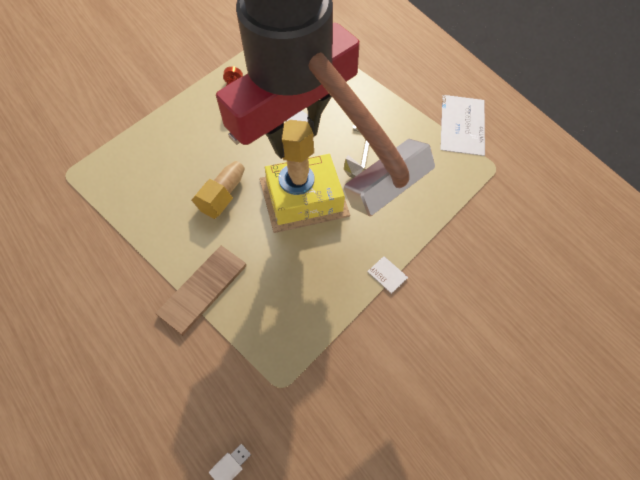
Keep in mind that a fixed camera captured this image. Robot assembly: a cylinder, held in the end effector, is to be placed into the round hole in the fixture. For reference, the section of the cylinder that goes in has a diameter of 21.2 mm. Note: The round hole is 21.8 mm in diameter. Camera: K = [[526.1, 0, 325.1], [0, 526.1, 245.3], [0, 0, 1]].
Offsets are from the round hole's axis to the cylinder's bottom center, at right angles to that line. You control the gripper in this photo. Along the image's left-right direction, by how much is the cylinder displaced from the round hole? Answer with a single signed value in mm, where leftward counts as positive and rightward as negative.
-2.9 mm
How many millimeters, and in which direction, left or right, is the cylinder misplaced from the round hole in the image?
2.9 mm, right
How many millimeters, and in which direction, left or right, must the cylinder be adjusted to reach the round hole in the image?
2.9 mm, left
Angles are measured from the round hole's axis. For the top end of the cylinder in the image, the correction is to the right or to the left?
right
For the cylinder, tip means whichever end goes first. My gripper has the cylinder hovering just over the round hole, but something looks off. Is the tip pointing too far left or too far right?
Too far right.
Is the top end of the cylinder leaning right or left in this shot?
Left.
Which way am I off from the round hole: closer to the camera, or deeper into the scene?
Closer to the camera.
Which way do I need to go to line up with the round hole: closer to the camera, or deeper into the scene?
Deeper into the scene.
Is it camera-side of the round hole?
Yes.
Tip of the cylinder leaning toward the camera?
Yes
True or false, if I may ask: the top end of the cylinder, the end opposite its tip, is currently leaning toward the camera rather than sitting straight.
False
